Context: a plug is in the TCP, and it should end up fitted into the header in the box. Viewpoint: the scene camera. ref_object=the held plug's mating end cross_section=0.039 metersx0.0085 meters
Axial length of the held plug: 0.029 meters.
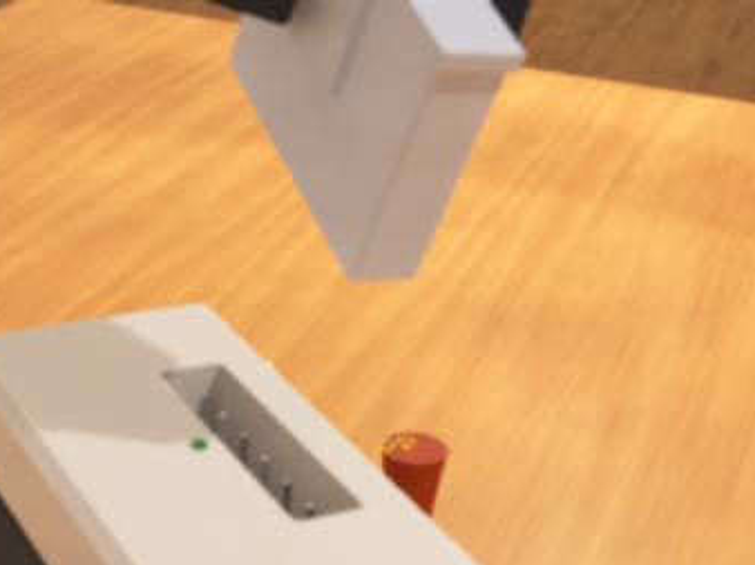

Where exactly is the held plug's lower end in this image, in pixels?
[317, 165]

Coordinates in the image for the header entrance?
[255, 435]

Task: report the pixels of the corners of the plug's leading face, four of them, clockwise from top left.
[225, 60], [289, 61], [417, 281], [348, 284]

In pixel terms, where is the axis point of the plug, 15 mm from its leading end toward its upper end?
[358, 53]

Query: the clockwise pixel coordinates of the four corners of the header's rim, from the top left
[157, 372], [221, 362], [366, 507], [294, 522]

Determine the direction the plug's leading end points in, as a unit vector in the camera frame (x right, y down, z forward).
[-0.25, 0.64, 0.73]

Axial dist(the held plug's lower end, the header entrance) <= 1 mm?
no

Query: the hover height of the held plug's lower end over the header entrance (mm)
33 mm

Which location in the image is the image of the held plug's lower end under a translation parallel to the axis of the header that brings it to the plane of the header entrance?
[297, 422]

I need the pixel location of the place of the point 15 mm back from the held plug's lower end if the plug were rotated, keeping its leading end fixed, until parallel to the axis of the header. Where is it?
[327, 32]

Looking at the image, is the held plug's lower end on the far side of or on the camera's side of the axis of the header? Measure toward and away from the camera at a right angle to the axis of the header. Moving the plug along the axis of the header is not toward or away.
far side

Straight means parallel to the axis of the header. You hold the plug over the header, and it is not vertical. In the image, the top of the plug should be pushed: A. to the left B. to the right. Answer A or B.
A

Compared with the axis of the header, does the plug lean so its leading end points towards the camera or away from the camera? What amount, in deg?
away, 16 deg

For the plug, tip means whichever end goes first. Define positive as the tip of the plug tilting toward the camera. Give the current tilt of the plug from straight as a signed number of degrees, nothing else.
-16

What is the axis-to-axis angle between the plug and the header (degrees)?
21 deg
